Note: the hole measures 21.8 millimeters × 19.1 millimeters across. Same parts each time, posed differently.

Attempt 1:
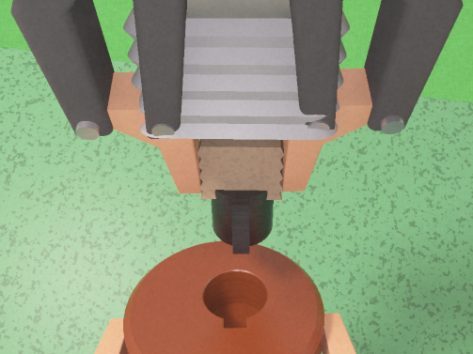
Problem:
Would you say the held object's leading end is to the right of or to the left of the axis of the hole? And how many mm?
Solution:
right, 3 mm
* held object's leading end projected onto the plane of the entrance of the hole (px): (243, 280)
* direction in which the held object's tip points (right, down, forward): [0.00, 0.82, 0.57]

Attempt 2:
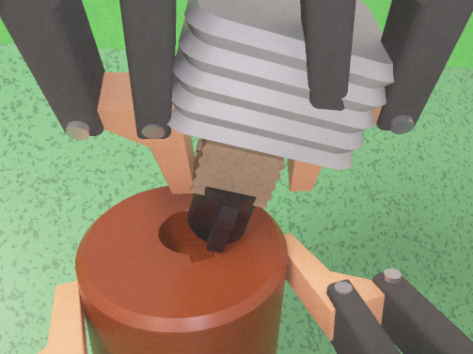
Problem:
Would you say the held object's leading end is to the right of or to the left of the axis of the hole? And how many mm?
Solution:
right, 7 mm
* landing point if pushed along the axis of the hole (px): (216, 229)
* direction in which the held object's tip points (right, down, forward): [-0.28, 0.76, 0.59]

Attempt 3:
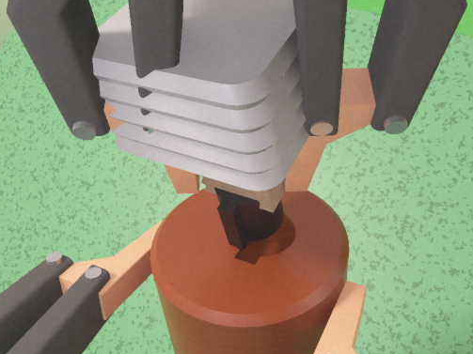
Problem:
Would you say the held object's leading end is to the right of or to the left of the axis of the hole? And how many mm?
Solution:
left, 2 mm
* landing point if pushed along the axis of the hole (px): (255, 230)
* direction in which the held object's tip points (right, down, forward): [0.16, 0.68, 0.71]

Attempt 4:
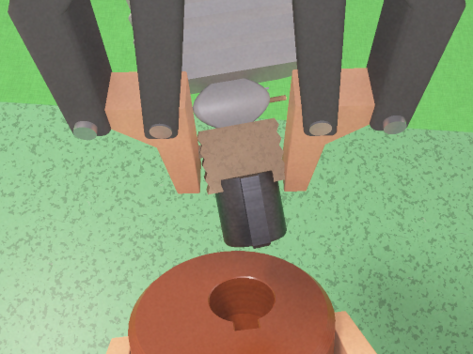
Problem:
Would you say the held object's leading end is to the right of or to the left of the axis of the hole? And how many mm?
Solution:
right, 4 mm
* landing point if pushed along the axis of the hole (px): (257, 304)
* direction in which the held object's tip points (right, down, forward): [0.18, 0.98, 0.06]

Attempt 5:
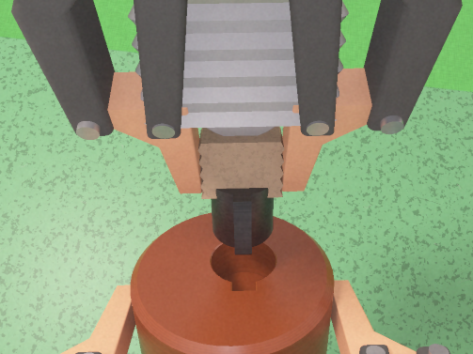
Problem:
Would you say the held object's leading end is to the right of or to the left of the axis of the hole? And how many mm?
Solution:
0 mm
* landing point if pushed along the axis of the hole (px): (243, 258)
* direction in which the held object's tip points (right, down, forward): [0.01, 0.87, 0.50]

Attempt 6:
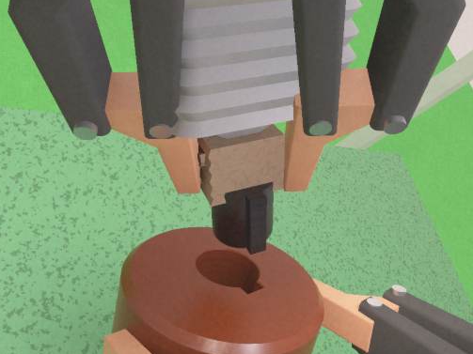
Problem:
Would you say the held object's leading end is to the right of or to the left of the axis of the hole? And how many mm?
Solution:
right, 2 mm
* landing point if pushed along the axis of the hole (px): (232, 270)
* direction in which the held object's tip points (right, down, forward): [0.01, 0.87, 0.50]

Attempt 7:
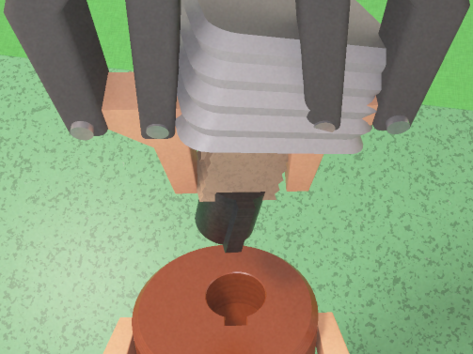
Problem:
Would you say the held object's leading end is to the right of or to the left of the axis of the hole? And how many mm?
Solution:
left, 3 mm
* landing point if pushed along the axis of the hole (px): (227, 297)
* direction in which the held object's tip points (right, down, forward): [-0.22, 0.77, 0.60]

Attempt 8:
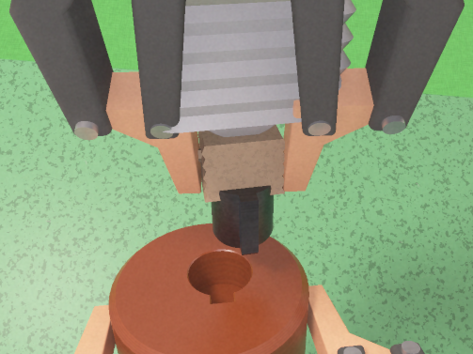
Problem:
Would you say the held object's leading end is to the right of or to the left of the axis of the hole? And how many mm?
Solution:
right, 7 mm
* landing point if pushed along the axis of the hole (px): (243, 272)
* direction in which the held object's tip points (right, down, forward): [0.01, 0.87, 0.50]
